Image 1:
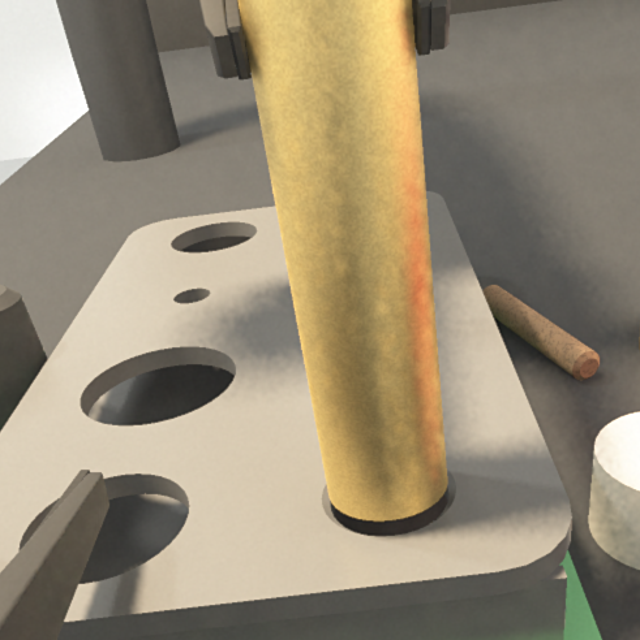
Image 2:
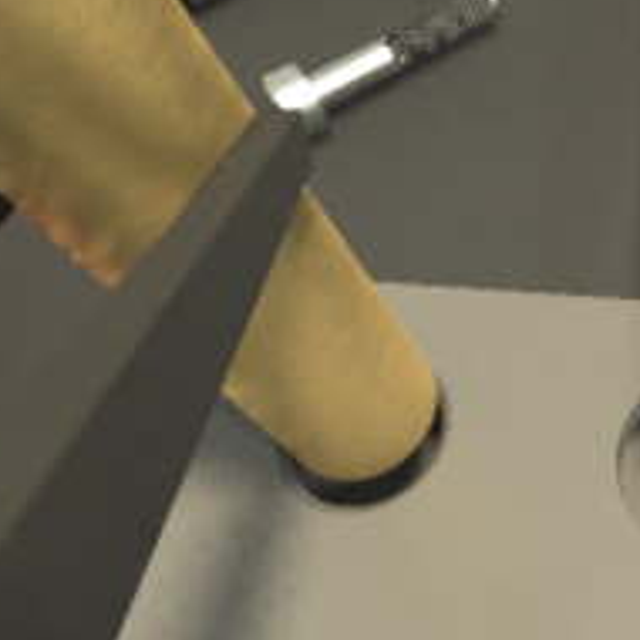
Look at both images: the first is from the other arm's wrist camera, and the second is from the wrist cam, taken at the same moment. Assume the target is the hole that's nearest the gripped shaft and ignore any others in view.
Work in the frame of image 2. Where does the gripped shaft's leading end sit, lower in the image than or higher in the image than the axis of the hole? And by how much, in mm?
Higher, 2.1 mm
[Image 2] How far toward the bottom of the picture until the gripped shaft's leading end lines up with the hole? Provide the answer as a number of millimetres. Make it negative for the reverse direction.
2.1
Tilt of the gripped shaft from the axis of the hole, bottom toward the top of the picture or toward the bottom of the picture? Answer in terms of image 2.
Up
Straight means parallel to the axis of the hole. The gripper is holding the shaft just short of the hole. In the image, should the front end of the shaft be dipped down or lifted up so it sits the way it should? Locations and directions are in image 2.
down
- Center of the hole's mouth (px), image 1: (388, 491)
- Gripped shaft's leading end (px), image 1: (387, 484)
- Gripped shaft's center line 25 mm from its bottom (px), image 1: (371, 354)
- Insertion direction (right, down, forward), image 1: [0.10, 0.80, 0.59]
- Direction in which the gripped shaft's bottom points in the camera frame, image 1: [0.11, 0.83, 0.54]
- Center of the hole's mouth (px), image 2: (363, 429)
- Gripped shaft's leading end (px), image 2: (361, 406)
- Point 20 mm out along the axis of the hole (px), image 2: (321, 370)
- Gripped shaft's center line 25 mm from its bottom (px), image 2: (302, 338)
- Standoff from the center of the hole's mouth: 3.2 mm
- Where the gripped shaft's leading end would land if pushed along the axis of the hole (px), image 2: (367, 415)
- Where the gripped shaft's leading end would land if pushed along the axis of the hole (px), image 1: (389, 498)
